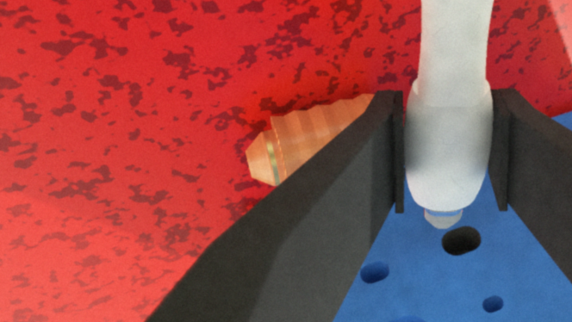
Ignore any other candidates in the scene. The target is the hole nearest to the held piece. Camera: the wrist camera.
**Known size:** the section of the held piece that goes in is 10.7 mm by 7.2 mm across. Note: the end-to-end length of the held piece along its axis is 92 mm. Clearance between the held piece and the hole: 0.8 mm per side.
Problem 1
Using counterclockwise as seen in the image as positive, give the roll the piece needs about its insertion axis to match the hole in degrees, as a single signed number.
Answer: 21
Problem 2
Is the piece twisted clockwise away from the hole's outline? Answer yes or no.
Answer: Yes
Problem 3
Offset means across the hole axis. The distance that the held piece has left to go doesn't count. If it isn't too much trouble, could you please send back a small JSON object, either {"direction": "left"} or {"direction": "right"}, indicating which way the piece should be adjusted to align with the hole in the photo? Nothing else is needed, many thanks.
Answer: {"direction": "right"}
